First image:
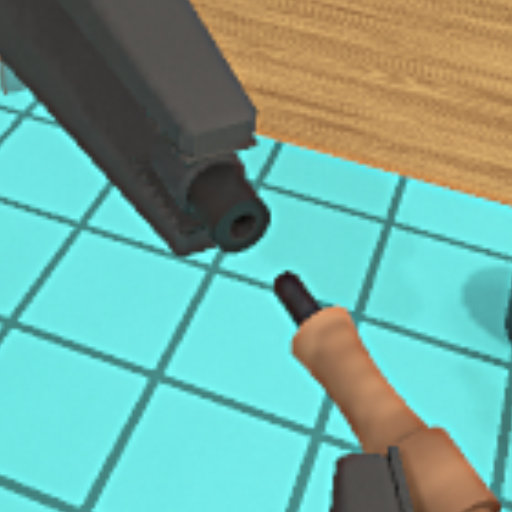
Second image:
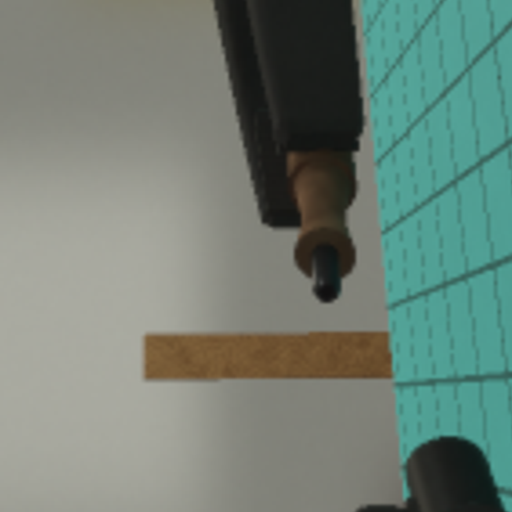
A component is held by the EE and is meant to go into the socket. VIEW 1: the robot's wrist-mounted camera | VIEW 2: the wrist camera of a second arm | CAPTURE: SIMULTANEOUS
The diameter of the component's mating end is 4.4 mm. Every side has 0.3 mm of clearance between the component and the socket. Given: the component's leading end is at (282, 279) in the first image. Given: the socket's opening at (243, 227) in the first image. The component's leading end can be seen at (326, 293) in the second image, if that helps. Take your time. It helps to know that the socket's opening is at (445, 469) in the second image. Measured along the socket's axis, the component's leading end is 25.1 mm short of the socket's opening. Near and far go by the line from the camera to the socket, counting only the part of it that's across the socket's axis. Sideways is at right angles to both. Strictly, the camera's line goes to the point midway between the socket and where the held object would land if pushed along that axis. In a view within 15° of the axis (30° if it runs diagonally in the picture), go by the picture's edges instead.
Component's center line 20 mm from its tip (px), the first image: (360, 390)
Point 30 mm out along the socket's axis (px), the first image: (335, 353)
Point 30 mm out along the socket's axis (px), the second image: (398, 314)
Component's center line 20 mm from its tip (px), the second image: (323, 220)
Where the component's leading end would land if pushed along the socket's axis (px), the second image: (354, 421)
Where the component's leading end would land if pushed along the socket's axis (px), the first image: (207, 177)
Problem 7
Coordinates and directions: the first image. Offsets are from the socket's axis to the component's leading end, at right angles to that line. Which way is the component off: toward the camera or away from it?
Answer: Toward the camera, 14.8 mm.
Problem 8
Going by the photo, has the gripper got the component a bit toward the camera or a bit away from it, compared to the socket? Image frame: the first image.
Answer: A bit toward the camera, 14.8 mm.
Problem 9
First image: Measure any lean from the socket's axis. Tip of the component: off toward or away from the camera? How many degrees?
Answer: Toward, 7.7°
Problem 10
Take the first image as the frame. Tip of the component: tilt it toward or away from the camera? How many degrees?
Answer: Away, 7.7°
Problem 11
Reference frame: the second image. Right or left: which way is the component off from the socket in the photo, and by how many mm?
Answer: Left, 9.9 mm
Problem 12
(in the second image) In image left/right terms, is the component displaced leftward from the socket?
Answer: Yes
